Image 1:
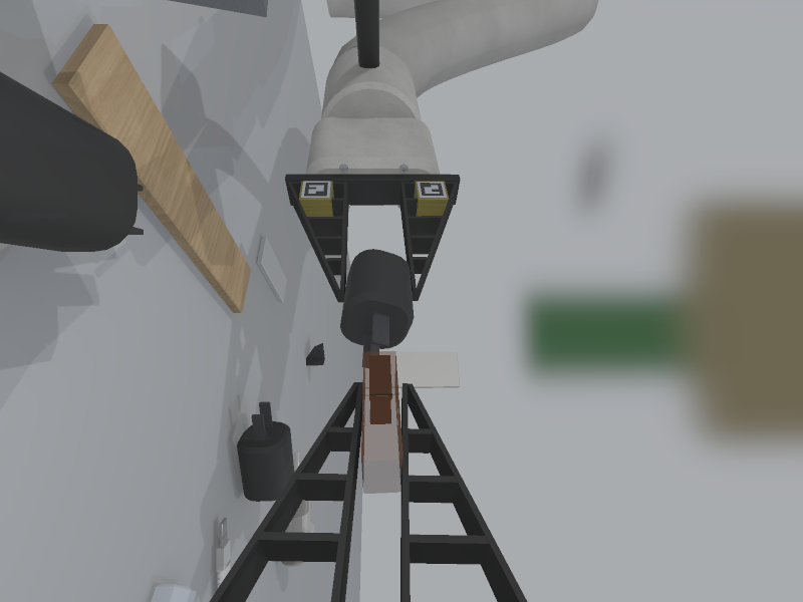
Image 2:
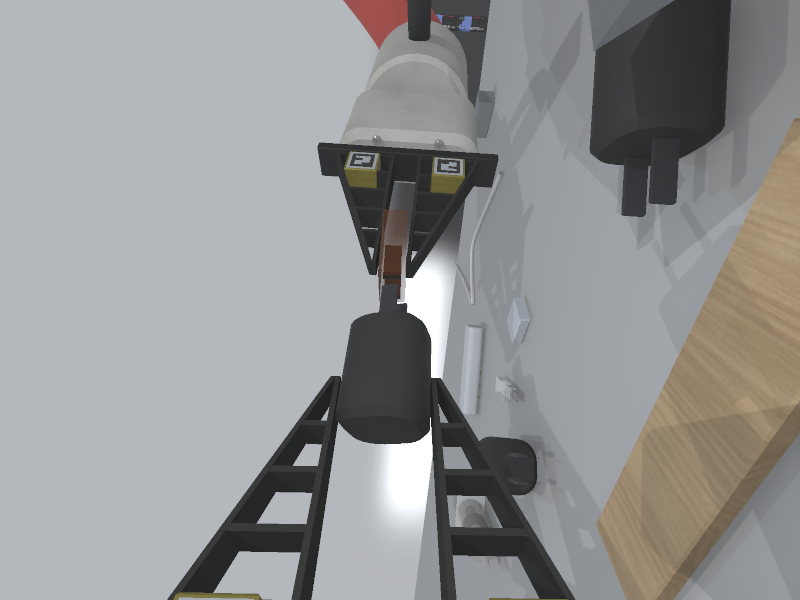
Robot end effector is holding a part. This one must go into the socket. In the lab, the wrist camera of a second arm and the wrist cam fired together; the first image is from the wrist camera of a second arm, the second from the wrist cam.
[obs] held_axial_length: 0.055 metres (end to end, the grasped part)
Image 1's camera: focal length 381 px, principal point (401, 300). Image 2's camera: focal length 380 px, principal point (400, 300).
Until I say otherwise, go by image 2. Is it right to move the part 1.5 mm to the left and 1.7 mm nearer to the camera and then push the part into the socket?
Not yet. That move goes the wrong way. Turn the part 17.8° clockwise, as seen from its back end. Move the part 1.5 mm to the left and 1.7 mm further from the camera. Then push it straight in.
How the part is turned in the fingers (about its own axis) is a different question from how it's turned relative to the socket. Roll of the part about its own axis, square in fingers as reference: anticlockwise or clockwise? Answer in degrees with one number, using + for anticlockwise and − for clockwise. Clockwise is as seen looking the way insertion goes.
17.8
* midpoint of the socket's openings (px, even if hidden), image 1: (379, 370)
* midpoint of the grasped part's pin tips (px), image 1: (375, 356)
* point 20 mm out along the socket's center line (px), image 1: (379, 333)
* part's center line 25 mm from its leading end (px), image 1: (377, 314)
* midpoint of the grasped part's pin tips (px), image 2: (395, 294)
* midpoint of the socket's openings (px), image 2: (391, 287)
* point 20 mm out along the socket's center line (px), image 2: (389, 327)
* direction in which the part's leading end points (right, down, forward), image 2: [0.06, -0.78, 0.62]
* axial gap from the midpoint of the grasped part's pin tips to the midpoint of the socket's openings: 5.2 mm
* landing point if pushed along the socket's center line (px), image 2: (395, 285)
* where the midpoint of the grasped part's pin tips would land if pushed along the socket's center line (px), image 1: (375, 367)
